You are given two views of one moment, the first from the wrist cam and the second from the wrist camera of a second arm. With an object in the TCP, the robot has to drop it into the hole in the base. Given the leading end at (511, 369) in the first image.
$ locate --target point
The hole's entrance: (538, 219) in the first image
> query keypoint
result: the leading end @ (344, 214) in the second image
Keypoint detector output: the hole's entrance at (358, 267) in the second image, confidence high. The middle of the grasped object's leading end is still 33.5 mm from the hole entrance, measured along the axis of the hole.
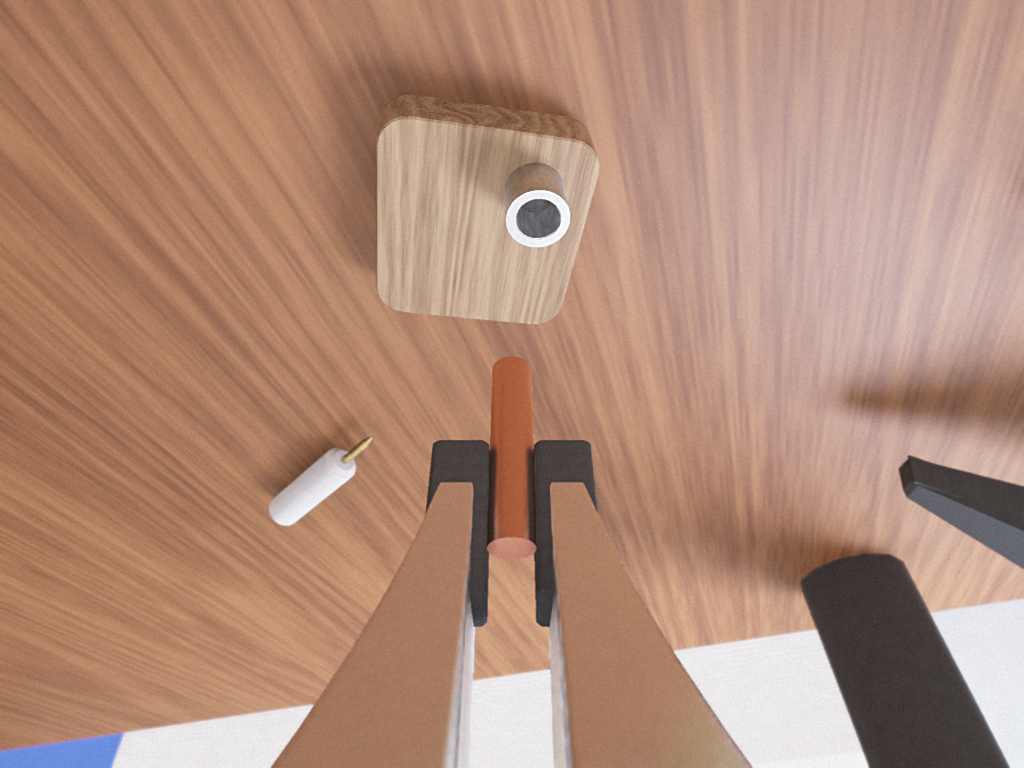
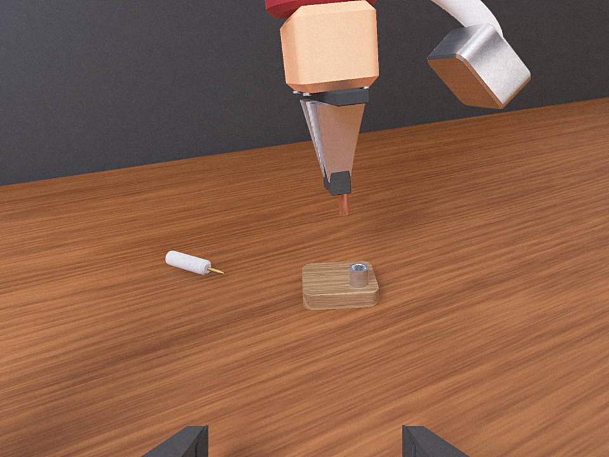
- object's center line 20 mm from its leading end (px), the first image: (511, 476)
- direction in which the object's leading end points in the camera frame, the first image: [0.00, -0.76, 0.65]
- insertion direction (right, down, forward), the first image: [-0.04, -0.72, 0.69]
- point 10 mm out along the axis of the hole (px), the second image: (358, 252)
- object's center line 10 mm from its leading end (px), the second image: (343, 198)
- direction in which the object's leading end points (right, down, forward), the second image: [0.10, 0.94, 0.34]
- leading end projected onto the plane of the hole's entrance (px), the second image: (345, 264)
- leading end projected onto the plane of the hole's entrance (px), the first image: (504, 250)

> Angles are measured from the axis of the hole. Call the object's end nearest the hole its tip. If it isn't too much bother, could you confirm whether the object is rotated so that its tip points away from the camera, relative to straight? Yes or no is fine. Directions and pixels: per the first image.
No

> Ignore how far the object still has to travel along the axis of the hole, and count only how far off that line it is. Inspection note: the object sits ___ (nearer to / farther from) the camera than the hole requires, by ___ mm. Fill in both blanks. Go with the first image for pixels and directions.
Farther from, 6.1 mm

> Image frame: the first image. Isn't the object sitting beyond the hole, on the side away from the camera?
Yes

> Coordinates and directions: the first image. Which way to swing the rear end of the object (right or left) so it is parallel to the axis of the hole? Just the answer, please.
right

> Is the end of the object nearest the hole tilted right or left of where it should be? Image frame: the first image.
right

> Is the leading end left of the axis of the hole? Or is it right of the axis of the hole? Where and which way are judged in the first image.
left

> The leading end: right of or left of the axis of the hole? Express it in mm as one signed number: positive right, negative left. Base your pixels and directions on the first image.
-7.0

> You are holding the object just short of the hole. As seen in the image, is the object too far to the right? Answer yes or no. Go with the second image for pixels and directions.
No

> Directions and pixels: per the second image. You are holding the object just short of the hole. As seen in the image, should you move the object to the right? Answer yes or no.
Yes
